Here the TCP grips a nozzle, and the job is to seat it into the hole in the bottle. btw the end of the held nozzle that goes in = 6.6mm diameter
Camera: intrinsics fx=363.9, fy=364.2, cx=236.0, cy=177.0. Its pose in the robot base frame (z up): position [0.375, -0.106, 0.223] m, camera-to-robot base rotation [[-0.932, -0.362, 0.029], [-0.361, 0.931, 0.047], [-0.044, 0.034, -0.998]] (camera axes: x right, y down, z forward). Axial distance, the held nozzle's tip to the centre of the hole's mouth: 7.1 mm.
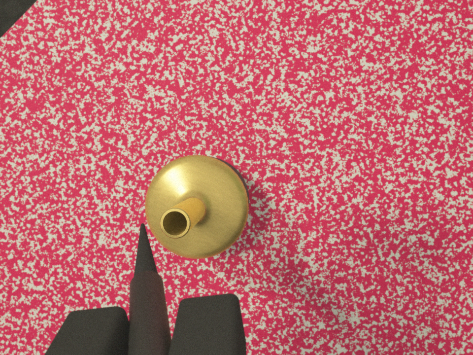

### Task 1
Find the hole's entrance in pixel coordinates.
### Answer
[174, 223]
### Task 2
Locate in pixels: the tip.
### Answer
[142, 225]
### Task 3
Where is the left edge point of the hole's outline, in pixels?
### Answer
[162, 223]
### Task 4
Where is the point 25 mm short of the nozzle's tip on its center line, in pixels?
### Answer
[144, 257]
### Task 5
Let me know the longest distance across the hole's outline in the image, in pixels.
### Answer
24
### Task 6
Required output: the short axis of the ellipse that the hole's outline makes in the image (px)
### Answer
24
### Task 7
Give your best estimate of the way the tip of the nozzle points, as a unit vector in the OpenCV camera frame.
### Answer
[-0.26, -0.25, 0.93]
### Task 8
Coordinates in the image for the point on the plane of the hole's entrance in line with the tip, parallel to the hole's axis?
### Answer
[148, 221]
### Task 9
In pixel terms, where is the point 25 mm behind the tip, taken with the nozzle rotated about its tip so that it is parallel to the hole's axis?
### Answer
[115, 239]
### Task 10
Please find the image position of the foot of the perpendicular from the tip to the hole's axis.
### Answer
[170, 226]
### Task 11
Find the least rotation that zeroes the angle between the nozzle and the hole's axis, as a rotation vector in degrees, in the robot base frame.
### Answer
[5, 21, 0]
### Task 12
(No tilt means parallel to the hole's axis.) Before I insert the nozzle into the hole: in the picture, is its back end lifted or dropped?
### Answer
Dropped
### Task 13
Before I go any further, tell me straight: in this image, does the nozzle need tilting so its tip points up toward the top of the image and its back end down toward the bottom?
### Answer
No
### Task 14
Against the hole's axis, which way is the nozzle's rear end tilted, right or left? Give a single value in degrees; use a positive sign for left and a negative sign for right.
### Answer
-18
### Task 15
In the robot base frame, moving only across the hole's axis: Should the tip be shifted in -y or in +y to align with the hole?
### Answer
-y
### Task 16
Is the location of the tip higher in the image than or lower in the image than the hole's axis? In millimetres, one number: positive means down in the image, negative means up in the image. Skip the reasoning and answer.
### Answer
-0.5
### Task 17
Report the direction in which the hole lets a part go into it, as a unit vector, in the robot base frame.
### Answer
[0.00, 0.00, -1.00]
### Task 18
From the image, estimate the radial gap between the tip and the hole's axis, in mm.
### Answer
9.9
